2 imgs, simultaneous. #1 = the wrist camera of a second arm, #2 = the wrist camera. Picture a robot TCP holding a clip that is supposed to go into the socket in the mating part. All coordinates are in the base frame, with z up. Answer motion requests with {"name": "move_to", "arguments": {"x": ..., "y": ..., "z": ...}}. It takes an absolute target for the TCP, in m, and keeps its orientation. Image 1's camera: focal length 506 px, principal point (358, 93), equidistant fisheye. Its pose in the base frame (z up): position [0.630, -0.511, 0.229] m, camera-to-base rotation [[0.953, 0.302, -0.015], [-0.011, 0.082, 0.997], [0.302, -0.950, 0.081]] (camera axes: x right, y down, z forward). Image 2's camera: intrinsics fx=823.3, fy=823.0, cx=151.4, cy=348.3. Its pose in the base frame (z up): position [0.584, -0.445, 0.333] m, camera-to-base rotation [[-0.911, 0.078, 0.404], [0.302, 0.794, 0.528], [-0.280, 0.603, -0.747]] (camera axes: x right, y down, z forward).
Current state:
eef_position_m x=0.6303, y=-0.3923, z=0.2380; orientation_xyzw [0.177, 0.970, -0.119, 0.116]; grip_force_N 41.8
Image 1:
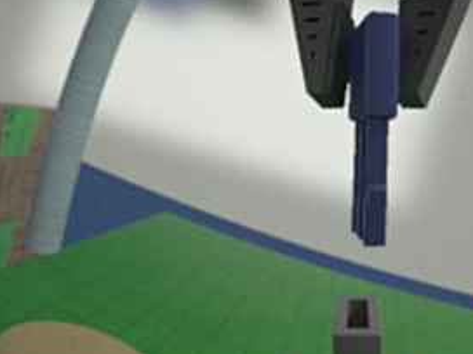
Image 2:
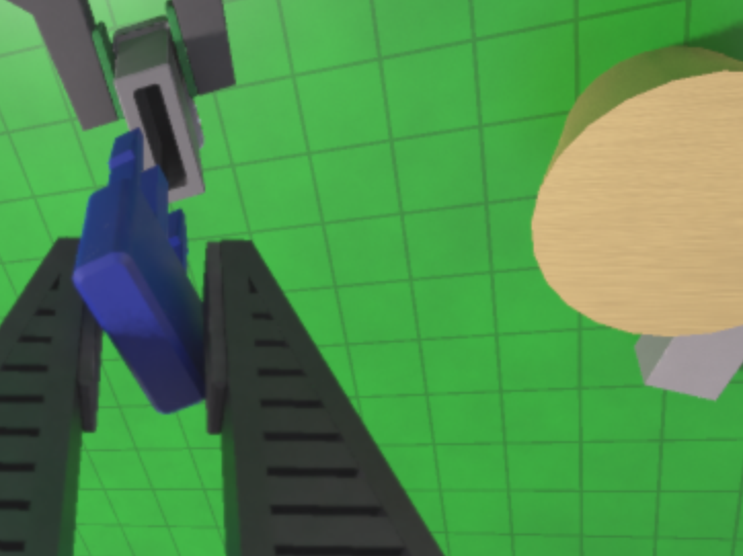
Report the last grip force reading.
41.8 N
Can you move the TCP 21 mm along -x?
{"name": "move_to", "arguments": {"x": 0.6093, "y": -0.3923, "z": 0.2380}}
